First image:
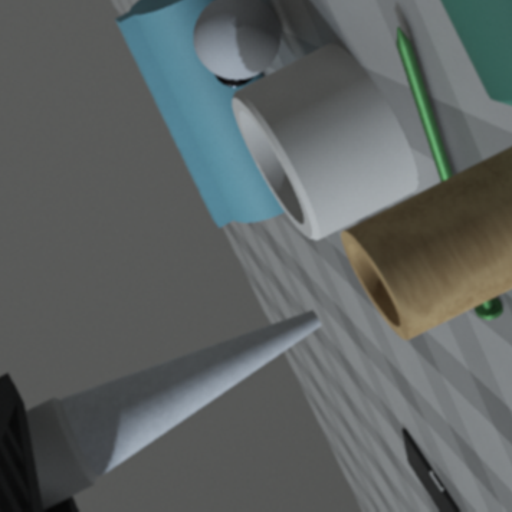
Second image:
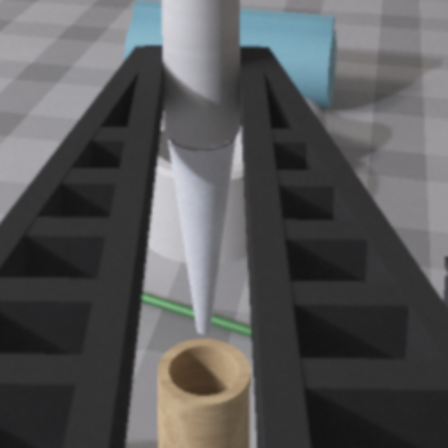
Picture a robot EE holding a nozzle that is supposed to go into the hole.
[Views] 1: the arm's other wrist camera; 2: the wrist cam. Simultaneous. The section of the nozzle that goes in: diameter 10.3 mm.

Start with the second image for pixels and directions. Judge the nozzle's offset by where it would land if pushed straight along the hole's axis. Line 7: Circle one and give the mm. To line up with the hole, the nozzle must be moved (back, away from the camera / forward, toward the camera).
Back, away from the camera, 1.3 mm
